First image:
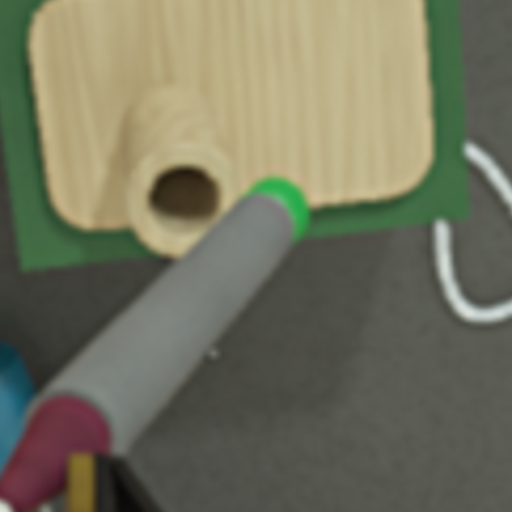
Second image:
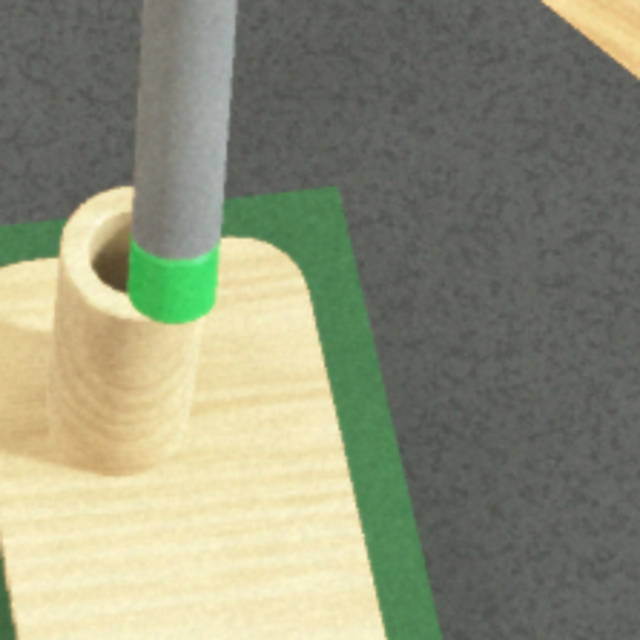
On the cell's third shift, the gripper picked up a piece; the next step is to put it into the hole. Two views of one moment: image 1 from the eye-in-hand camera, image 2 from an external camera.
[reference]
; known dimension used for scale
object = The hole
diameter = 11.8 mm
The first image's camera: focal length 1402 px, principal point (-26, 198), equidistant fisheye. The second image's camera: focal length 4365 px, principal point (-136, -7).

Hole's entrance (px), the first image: (184, 201)
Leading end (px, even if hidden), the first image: (277, 207)
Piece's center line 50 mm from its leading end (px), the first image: (173, 324)
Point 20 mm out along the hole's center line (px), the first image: (193, 243)
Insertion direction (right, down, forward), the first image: [0.08, -0.30, 0.95]
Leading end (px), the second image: (171, 301)
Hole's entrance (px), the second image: (136, 250)
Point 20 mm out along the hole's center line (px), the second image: (147, 167)
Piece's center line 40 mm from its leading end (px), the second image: (188, 28)
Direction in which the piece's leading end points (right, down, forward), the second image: [-0.01, 0.81, 0.58]
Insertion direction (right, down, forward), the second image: [-0.01, 0.54, 0.84]
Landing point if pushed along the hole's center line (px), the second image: (165, 347)
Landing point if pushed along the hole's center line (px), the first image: (268, 185)
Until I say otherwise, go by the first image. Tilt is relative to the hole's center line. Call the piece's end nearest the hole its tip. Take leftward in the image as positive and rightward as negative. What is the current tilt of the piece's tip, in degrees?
-20.5°
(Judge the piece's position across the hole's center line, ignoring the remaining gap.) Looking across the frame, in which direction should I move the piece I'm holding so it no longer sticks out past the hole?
To the left.
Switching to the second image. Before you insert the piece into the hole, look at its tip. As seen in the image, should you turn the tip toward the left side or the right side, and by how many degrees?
The left side, 3.3 degrees
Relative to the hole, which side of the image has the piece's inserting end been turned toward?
Right
